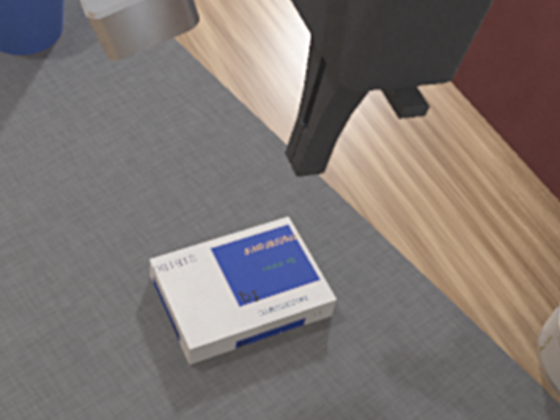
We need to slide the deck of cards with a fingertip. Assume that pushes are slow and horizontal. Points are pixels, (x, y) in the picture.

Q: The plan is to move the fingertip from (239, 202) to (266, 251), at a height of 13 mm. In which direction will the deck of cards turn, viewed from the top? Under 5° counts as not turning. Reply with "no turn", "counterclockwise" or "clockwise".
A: clockwise

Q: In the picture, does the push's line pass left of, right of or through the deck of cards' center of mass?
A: Right of it

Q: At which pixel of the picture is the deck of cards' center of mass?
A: (240, 287)

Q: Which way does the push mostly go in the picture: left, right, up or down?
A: down
